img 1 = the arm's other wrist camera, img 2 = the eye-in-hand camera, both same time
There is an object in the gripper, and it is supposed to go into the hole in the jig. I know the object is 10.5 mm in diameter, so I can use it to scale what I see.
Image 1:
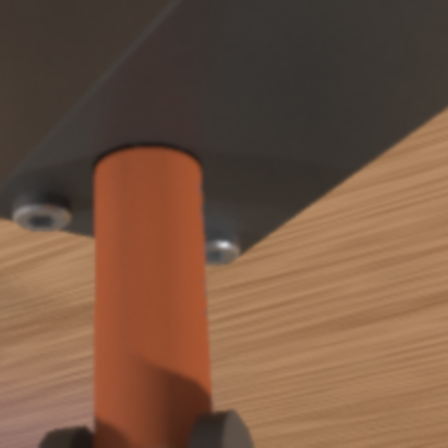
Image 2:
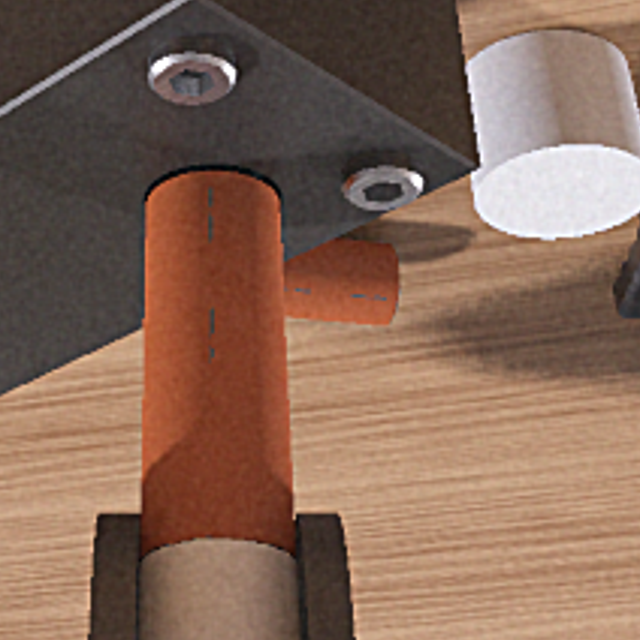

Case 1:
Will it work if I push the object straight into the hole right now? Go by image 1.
Yes. It's lined up and straight, so slide it straight in.
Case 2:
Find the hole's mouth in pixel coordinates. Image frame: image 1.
[147, 168]
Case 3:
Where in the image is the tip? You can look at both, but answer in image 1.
[147, 169]
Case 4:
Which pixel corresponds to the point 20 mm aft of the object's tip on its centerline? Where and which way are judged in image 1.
[152, 373]
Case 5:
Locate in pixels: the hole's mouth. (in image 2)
[213, 200]
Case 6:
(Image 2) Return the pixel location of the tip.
[212, 202]
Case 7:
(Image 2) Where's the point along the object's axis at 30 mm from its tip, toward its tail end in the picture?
[218, 604]
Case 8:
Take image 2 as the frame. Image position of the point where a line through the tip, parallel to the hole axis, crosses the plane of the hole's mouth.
[212, 200]
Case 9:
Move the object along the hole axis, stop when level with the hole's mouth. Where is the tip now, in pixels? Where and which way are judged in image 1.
[147, 168]
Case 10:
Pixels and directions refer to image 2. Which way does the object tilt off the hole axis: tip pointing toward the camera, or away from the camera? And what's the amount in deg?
0°
